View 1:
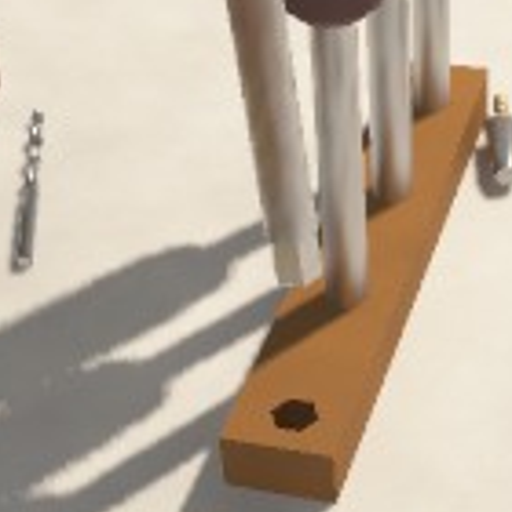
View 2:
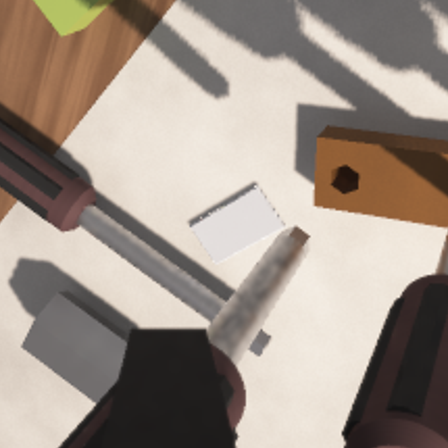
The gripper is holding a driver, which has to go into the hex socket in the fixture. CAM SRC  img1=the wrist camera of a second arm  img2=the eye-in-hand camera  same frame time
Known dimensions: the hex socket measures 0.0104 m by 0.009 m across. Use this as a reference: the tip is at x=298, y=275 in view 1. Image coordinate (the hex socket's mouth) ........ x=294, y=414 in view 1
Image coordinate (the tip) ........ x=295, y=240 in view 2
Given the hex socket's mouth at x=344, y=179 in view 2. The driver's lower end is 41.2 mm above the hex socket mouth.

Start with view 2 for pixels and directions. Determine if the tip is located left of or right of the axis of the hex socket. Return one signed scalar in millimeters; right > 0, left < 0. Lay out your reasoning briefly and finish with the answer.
Tip at x=295, y=240, hex socket at x=344, y=179
Gap along the axis ≈ 41.2 mm
Pushed straight in, it lands at x=330, y=191
Its miss has a component of 13.6 px left
Scale that way ≈ 3.09 px/mm
Offset = 13.6 / 3.09 = 4.4 mm
Answer: -4.4
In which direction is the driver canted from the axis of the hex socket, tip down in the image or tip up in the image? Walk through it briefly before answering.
Tip at x=295, y=240
50 mm back along its center line: x=246, y=311
If it were straight, that would be at x=235, y=326
The difference has a component of 16.9 px up in the image
At about 3.83 px/mm, that's 16.9 / 3.83 = 4.4 mm
Its tail end leans asin(4.4 / 50) = 5° that way, so its tip points down in the image
Answer: down
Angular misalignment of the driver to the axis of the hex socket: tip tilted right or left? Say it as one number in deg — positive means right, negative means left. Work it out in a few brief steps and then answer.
Tip at x=295, y=240
50 mm back along its center line: x=246, y=311
If it were straight, that would be at x=235, y=326
The difference has a component of 10.6 px right
At about 4.2 px/mm, that's 10.6 / 4.2 = 2.5 mm
Its tail end leans asin(2.5 / 50) = 3° that way, so its tip points left
Answer: -3
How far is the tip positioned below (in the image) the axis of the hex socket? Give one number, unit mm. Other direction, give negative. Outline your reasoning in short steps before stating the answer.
Tip at x=295, y=240, hex socket at x=344, y=179
Gap along the axis ≈ 41.2 mm
Pushed straight in, it lands at x=330, y=191
Its miss has a component of 13.6 px down in the image
Scale that way ≈ 2.87 px/mm
Offset = 13.6 / 2.87 = 4.7 mm
Answer: 4.7
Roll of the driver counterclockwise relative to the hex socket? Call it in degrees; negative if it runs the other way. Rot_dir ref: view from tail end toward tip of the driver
0
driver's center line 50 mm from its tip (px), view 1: x=260, y=35
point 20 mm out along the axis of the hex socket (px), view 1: x=288, y=341
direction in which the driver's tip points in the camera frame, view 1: [0.13, 0.80, 0.58]
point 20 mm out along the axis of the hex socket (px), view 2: x=329, y=201
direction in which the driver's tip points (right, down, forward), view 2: [0.36, -0.20, 0.91]
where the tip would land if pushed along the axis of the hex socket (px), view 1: x=311, y=433
